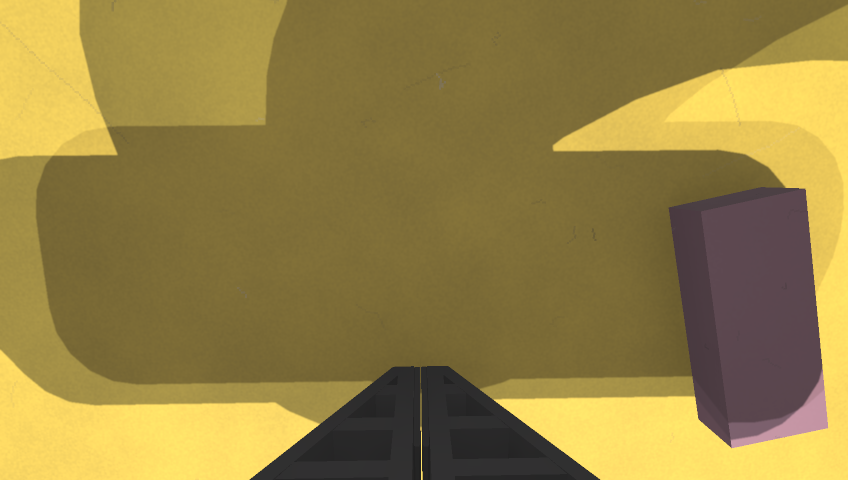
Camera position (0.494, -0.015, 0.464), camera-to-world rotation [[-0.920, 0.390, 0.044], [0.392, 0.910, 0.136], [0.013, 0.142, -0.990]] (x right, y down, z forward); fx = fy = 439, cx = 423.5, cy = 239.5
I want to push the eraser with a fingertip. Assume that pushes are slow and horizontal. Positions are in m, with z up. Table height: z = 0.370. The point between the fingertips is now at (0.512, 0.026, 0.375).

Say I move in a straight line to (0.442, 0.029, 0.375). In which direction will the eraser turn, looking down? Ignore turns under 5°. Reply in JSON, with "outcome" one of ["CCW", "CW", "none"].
{"outcome": "CW"}

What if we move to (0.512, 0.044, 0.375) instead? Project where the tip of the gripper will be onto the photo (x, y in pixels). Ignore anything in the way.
(452, 458)

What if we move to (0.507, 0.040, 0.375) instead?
(462, 435)

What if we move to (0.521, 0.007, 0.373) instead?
(345, 324)
